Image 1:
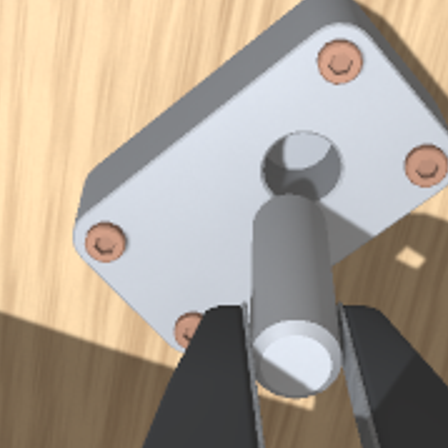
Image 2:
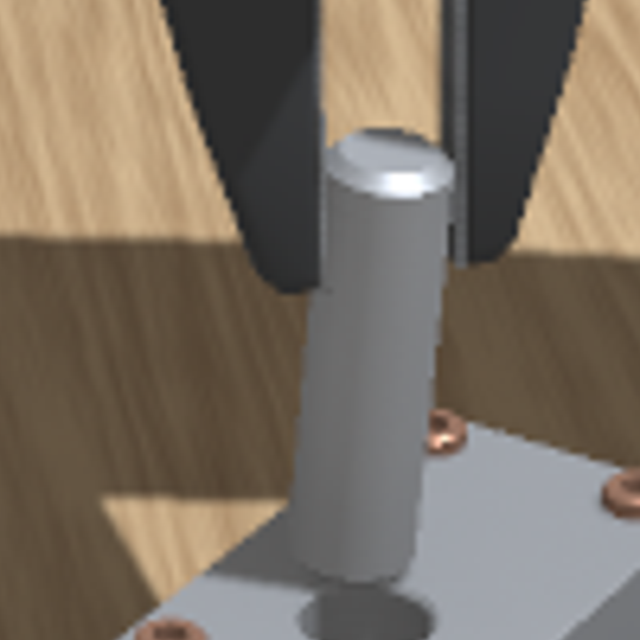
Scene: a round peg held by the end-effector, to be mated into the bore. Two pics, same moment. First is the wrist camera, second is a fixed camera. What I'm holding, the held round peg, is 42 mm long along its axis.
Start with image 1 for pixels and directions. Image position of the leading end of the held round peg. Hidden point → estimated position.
(289, 224)
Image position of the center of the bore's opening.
(302, 170)
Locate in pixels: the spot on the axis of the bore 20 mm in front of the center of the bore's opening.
(312, 229)
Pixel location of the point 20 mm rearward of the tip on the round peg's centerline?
(292, 284)
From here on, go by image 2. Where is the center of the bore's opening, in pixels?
(366, 617)
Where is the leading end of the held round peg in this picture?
(350, 561)
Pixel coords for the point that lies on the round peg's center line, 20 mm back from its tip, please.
(368, 368)
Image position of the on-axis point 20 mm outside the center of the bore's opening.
(373, 419)
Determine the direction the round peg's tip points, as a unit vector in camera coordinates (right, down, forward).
[-0.06, 0.86, 0.50]
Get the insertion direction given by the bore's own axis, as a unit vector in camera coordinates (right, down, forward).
[-0.01, 0.88, 0.48]
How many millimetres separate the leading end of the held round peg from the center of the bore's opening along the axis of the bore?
0.4 mm
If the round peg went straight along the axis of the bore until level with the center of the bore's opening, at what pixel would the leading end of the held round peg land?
(349, 565)
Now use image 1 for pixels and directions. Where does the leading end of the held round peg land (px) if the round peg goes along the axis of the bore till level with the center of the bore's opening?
(289, 223)
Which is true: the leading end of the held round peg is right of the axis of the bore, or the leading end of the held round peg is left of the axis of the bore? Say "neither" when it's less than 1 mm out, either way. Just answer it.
Left
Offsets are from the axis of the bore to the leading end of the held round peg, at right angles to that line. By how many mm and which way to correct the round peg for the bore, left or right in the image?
3.3 mm right
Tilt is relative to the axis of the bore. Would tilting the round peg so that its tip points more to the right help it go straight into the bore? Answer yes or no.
no
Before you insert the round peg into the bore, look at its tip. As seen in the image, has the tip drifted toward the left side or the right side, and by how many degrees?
The right side, 2 degrees
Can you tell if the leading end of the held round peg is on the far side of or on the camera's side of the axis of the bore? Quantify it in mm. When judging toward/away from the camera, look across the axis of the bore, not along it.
8.7 mm to the far side
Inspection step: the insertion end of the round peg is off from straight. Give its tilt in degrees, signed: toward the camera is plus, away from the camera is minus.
-2°
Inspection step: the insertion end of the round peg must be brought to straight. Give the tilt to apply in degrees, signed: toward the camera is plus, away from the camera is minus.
2°
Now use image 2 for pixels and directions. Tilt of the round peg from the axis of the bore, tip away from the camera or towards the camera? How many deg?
1° away
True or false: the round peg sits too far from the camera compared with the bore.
True
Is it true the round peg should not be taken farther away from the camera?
Yes
